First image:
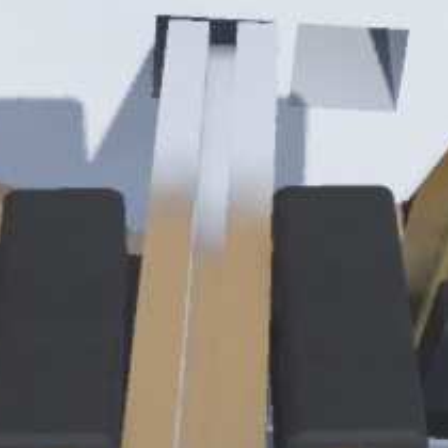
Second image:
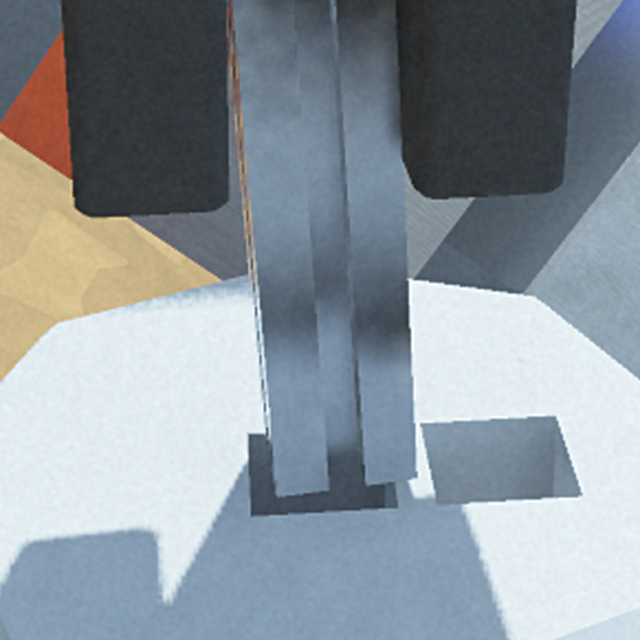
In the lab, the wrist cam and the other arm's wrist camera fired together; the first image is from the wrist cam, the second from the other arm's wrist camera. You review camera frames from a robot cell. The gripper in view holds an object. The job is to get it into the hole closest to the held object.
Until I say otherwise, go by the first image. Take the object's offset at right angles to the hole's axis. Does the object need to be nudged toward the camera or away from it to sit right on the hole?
Away from it

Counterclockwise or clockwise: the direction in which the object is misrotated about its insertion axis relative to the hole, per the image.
counterclockwise

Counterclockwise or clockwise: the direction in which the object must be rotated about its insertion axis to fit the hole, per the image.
clockwise

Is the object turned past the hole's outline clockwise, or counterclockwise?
counterclockwise

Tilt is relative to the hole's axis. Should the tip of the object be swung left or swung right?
It should be swung left.

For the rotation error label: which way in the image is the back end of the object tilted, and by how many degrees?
Left, 2°

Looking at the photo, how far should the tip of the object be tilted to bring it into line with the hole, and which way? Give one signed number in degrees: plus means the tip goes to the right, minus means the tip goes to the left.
-2°

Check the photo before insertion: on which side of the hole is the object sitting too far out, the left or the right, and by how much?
The right, 1.4 mm

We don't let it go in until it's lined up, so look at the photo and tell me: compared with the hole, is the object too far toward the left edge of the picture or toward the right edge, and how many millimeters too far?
Toward the right edge, 1.4 mm
